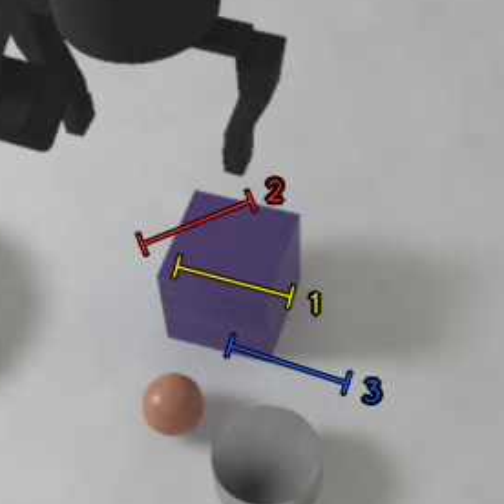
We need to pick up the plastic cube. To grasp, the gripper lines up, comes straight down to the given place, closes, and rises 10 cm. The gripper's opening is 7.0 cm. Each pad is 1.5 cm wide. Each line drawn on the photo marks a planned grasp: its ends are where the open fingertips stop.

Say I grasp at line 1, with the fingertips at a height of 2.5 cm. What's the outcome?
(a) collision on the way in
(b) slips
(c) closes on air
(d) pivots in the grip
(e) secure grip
e
